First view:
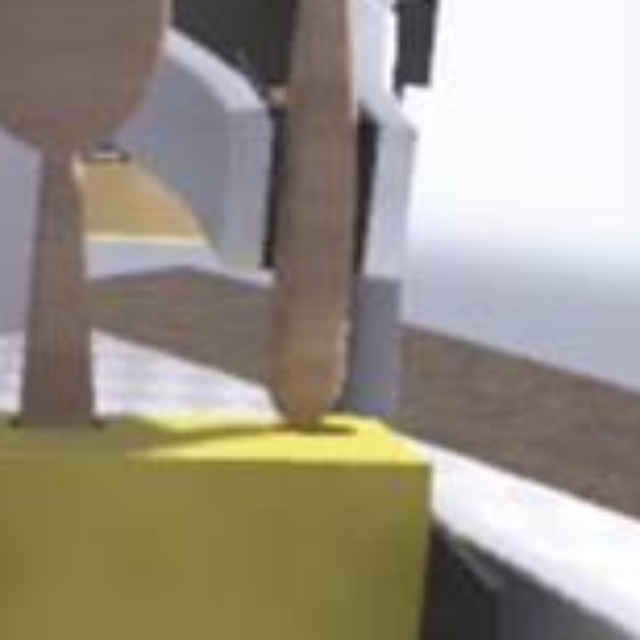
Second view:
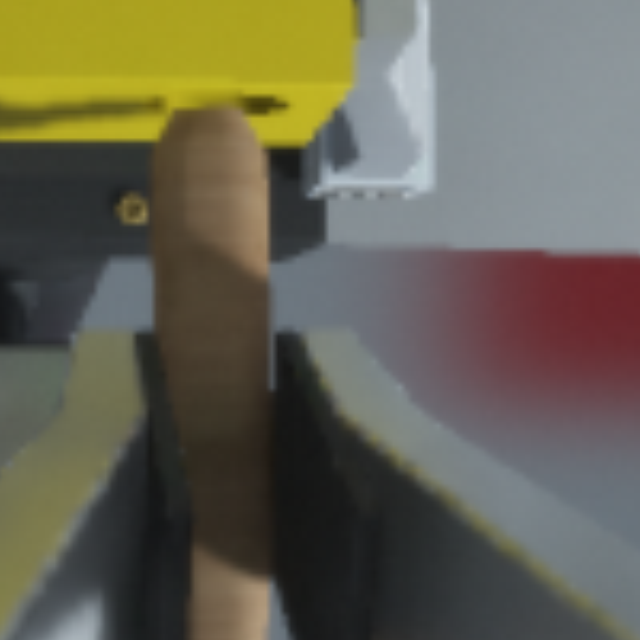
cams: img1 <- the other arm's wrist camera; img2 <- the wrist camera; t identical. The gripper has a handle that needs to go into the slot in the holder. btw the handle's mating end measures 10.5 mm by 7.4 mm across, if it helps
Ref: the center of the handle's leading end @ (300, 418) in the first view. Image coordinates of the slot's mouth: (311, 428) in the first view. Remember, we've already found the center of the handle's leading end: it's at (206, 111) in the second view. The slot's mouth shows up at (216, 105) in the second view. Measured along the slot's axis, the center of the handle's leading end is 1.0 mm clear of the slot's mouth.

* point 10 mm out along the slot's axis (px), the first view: (315, 354)
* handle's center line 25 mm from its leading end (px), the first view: (314, 233)
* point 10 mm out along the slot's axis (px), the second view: (217, 214)
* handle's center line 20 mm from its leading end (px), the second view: (212, 335)
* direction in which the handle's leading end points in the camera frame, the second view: [-0.02, -1.00, 0.05]
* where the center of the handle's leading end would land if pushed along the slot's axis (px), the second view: (206, 100)
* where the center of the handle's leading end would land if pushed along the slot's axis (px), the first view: (299, 425)
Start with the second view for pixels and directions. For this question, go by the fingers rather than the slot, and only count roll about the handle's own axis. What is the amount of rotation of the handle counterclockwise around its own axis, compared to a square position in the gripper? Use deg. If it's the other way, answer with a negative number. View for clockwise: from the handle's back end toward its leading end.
+8
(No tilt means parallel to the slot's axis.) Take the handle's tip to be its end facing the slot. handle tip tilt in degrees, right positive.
-2
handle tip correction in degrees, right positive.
2
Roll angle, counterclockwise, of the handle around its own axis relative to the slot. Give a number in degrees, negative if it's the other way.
+8
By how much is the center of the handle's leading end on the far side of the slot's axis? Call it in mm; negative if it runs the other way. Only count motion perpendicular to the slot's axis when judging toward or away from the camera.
-2.2
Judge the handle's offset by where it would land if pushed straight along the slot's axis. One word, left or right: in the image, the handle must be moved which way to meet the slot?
right
